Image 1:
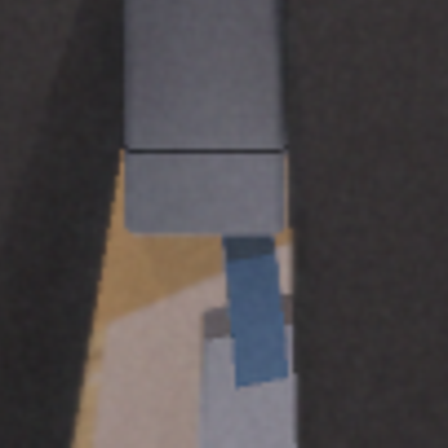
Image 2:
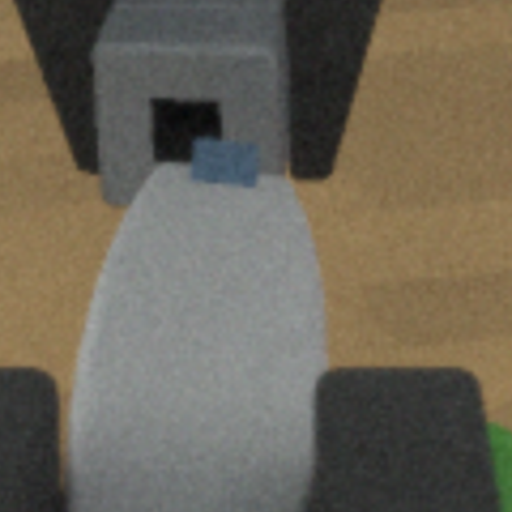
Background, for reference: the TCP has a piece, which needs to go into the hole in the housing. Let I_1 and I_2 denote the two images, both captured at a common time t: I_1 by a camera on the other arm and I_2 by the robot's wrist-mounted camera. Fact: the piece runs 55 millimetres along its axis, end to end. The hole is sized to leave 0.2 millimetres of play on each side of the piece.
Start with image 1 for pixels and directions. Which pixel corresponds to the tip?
(248, 241)
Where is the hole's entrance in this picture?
(208, 176)
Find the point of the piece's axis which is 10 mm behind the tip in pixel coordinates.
(262, 401)
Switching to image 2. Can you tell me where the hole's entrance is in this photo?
(186, 131)
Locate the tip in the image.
(224, 170)
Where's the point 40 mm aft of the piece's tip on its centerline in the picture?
(193, 465)
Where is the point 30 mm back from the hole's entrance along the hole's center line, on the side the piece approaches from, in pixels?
(99, 413)
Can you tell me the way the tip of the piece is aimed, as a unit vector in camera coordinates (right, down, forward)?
[0.00, -0.33, 0.95]
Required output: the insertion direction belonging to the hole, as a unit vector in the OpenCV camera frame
[0.09, -0.48, 0.87]
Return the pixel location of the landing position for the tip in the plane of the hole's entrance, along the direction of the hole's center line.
(234, 132)
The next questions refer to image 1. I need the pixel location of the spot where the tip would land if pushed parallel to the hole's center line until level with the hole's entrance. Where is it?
(248, 176)
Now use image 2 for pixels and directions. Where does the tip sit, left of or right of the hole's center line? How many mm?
Right, 3 mm
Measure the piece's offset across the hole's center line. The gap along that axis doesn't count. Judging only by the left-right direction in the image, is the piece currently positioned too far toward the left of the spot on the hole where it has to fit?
No
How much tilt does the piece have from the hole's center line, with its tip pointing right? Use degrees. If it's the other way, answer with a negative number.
-2
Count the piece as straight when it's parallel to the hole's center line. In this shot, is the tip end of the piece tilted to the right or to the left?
It's tilted to the left.
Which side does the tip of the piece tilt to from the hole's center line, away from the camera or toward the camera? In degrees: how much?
Away, 11°
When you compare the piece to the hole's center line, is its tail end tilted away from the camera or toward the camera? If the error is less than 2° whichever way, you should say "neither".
Toward
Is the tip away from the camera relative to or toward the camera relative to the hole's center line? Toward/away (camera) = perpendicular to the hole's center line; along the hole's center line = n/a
Toward
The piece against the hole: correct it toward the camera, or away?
away
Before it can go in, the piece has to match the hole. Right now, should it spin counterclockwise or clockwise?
counterclockwise
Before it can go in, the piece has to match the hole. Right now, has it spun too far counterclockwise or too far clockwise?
clockwise
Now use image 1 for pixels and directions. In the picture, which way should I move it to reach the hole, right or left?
left
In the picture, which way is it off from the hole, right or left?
right
